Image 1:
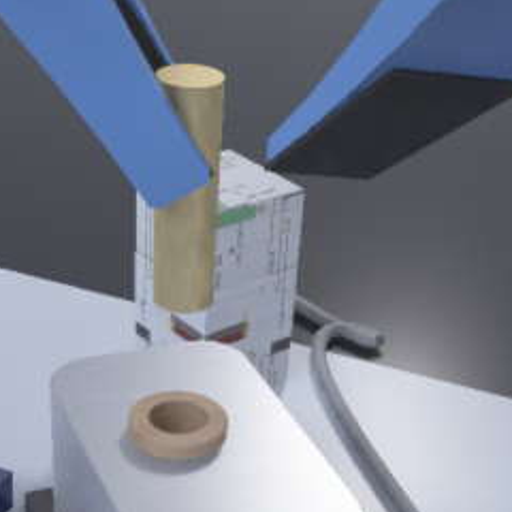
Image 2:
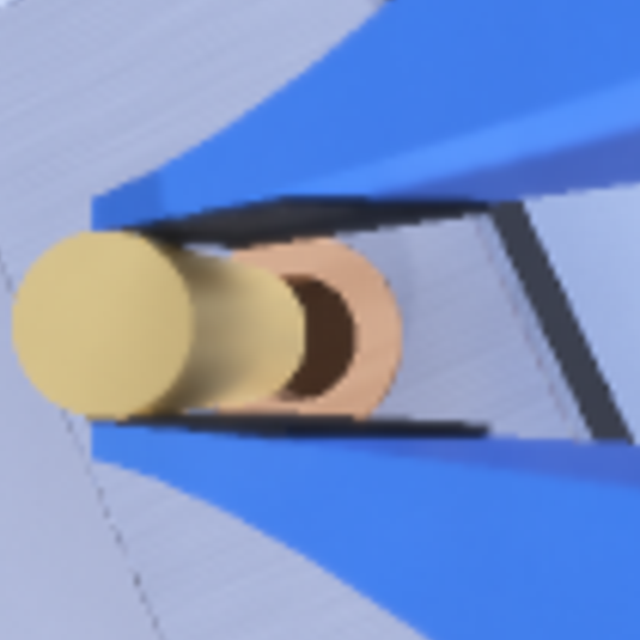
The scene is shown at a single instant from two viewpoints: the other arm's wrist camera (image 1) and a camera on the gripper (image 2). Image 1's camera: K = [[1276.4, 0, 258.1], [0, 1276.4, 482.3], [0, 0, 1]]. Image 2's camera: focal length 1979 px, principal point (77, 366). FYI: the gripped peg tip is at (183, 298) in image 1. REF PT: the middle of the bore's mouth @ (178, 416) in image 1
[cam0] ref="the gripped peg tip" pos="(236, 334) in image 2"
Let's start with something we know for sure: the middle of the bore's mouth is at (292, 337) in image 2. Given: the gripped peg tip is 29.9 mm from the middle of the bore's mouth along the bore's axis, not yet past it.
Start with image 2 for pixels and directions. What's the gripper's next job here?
It's lined up and straight, so guide it straight in.
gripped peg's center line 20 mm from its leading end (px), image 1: (185, 210)
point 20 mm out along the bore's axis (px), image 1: (180, 339)
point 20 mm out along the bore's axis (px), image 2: (257, 335)
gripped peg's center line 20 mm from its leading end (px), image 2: (188, 330)
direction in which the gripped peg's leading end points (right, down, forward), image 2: [0.27, 0.00, 0.96]
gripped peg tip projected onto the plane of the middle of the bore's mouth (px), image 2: (291, 338)
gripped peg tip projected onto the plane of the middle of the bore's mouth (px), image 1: (179, 416)
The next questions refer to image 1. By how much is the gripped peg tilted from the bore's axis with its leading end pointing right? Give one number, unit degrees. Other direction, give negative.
0.0
